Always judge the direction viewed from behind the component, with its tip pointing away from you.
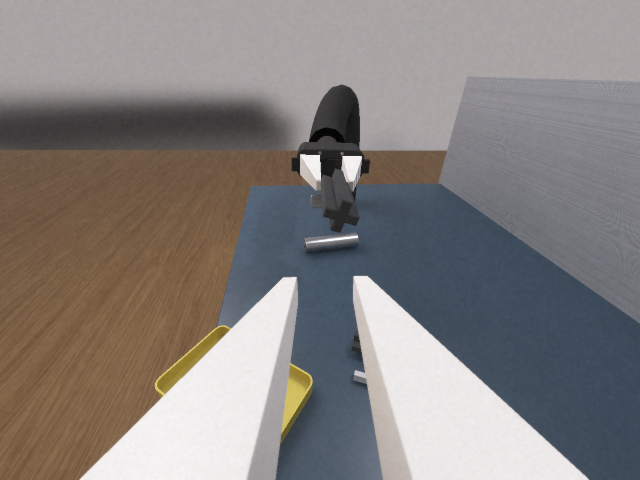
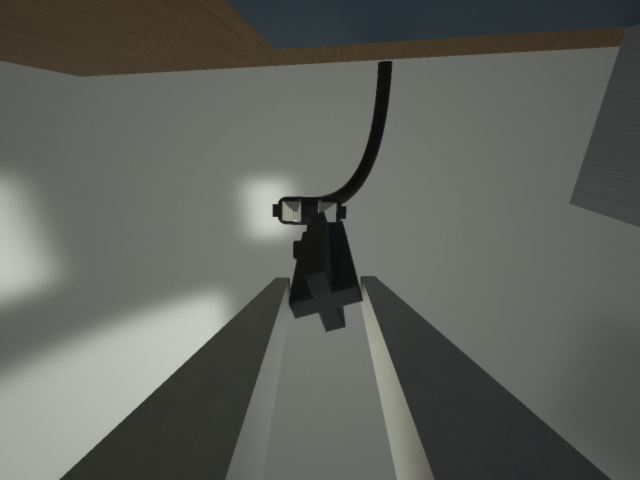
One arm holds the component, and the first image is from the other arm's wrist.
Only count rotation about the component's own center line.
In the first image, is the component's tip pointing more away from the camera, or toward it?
toward
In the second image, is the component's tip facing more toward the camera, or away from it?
away
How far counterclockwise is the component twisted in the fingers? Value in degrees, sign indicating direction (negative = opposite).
16
